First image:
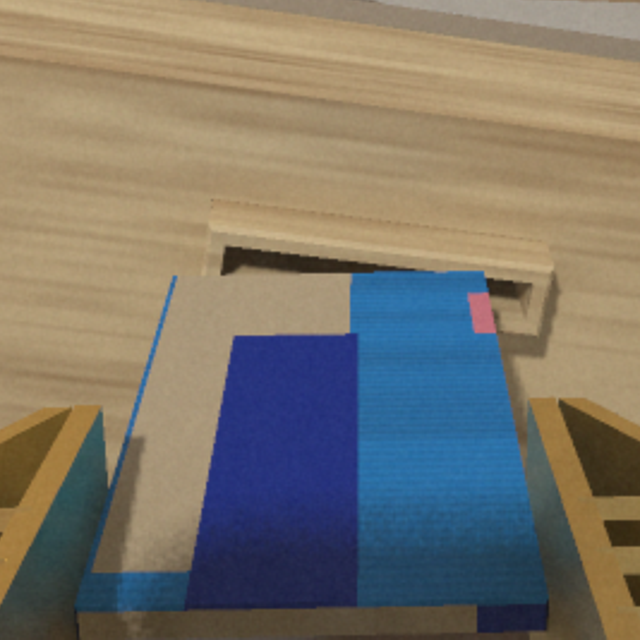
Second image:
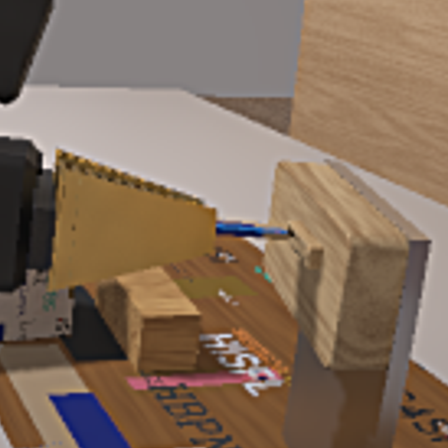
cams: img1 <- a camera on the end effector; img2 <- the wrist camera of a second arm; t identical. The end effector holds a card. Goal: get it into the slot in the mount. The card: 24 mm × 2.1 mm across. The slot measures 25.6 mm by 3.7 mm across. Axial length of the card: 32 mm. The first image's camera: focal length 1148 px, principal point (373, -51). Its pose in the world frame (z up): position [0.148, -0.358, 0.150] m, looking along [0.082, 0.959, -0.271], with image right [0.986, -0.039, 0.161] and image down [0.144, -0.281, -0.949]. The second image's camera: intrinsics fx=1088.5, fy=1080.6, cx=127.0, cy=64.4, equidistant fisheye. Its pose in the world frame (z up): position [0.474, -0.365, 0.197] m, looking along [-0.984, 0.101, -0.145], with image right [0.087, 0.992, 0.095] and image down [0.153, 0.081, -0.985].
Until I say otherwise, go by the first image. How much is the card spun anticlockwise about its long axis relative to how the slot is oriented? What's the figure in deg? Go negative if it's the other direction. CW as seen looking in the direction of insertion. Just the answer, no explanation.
+10

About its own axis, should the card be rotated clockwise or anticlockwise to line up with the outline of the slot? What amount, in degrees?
Clockwise, 10°

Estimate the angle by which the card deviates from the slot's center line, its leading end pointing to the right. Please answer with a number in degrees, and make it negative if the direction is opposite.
+1

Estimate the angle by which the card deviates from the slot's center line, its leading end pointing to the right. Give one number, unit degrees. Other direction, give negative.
+1

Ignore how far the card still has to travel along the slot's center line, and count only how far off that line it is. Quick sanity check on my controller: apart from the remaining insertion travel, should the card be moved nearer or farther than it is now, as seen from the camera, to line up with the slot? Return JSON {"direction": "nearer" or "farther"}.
{"direction": "farther"}

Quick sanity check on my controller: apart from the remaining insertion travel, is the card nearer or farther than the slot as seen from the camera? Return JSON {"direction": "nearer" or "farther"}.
{"direction": "nearer"}

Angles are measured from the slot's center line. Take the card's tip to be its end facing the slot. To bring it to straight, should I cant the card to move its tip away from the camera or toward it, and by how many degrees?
Tip toward the camera, 2°

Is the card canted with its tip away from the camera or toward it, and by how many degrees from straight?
Tip away from the camera, 2°
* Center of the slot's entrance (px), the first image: (377, 284)
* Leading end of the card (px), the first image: (328, 284)
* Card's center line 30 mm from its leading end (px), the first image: (313, 590)
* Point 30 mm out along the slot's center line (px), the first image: (399, 579)
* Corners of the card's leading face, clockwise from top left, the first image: (173, 274), (483, 269), (483, 293), (174, 298)
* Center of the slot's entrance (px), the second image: (296, 243)
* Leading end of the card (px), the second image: (281, 232)
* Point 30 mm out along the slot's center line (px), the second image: (202, 238)
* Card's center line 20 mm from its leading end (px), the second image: (219, 226)
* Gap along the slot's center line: 4 mm
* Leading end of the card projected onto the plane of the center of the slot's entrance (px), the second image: (294, 233)
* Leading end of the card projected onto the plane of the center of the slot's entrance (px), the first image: (328, 255)

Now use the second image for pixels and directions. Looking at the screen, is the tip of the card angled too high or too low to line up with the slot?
Too low

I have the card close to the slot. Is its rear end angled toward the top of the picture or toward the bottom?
Top
